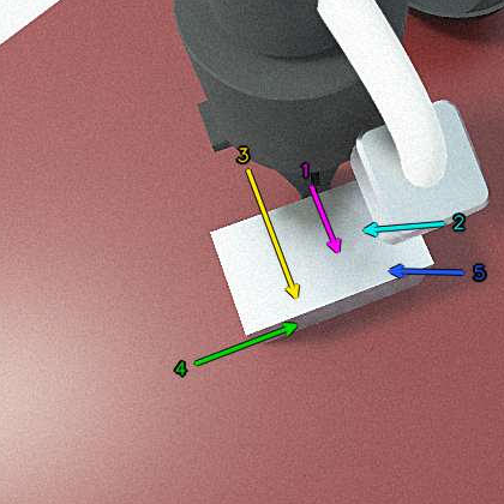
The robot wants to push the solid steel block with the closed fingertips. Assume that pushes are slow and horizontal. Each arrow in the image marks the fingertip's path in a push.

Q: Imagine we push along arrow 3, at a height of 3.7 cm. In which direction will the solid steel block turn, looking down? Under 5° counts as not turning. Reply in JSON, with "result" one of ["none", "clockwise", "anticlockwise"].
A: {"result": "anticlockwise"}
